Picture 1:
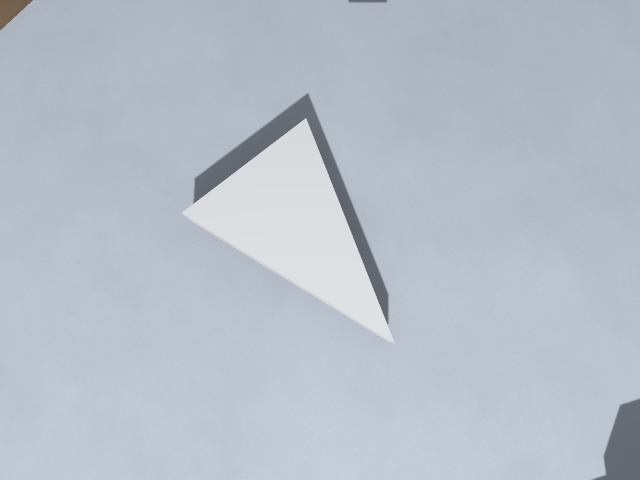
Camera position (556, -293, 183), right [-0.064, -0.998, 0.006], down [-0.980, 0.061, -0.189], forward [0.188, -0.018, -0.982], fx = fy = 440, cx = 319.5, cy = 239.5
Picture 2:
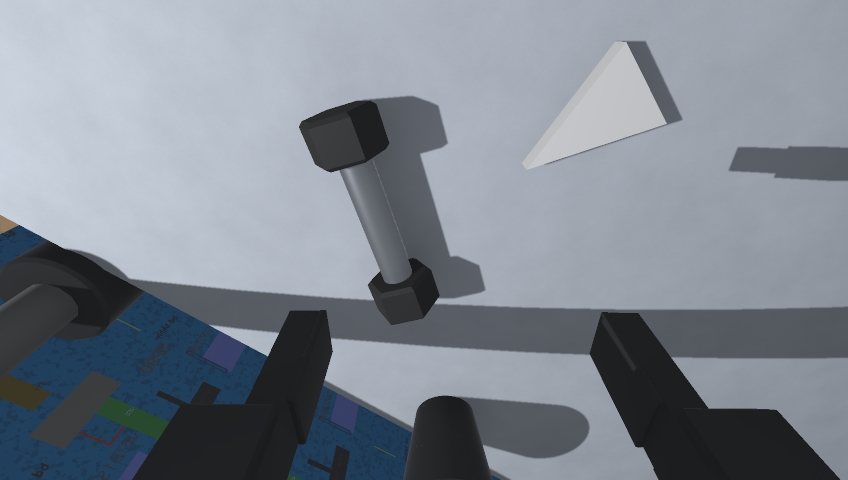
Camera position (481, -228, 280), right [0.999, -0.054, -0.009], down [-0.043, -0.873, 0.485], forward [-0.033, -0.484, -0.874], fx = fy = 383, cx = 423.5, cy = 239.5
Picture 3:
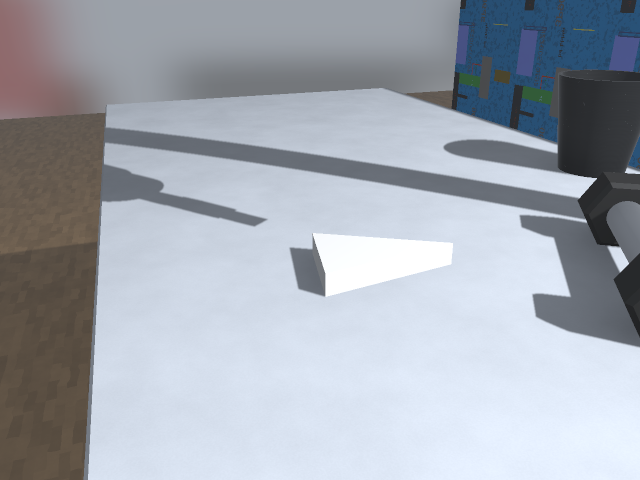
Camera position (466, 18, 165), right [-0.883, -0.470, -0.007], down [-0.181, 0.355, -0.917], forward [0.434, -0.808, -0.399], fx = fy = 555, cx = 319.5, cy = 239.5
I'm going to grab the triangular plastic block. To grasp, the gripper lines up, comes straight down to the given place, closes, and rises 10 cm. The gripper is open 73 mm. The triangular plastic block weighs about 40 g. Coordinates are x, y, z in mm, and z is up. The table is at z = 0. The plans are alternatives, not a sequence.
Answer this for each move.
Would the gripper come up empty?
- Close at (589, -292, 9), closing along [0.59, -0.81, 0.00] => No
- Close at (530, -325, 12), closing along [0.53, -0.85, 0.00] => Yes
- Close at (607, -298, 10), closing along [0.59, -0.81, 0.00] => Yes
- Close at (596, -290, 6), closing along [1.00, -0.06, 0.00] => Yes
